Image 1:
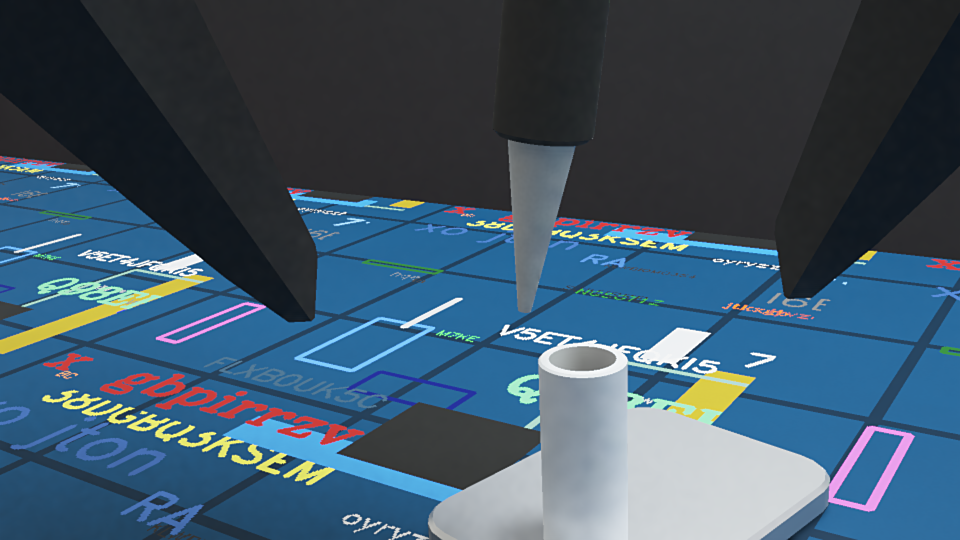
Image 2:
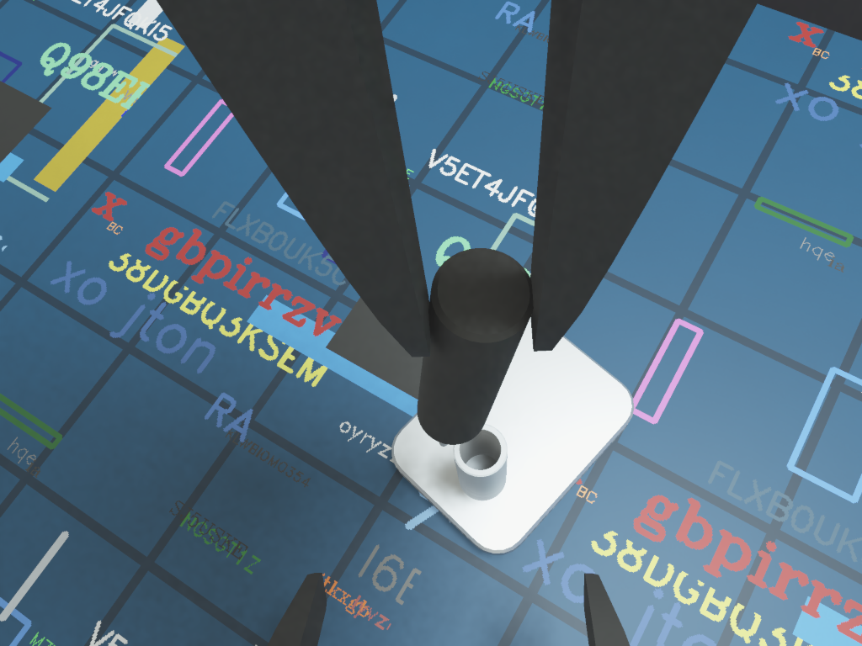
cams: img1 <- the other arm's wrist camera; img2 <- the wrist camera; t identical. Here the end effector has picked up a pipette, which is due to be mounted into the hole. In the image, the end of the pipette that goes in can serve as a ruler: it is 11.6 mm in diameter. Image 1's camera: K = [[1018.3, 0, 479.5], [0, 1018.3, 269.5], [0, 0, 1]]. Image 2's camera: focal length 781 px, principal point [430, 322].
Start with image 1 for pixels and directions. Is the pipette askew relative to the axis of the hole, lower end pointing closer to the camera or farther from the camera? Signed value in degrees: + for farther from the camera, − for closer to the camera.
1
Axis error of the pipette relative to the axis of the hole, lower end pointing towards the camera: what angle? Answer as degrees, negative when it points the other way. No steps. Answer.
-1
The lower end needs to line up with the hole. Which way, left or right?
right
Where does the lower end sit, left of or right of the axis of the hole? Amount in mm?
10.0 mm left
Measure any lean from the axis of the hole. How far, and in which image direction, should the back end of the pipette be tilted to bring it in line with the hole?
7° to the left
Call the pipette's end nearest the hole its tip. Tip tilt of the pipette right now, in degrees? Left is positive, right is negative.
+7°
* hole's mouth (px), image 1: [582, 358]
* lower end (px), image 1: [524, 310]
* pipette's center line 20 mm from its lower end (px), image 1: [535, 199]
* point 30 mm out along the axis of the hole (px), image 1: [579, 192]
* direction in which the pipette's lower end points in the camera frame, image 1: [-0.08, 0.95, 0.30]
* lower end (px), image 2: [443, 442]
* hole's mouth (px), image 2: [480, 449]
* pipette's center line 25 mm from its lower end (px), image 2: [450, 417]
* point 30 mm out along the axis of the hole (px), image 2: [477, 419]
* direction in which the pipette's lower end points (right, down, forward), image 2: [-0.05, 0.39, 0.92]
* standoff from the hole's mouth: 9.4 mm
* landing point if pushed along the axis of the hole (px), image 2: [445, 450]
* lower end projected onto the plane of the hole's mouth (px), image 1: [526, 360]
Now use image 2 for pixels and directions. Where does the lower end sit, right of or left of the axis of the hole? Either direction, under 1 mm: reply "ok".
left
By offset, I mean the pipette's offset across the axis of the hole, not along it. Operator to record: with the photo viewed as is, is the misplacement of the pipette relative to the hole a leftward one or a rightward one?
Leftward
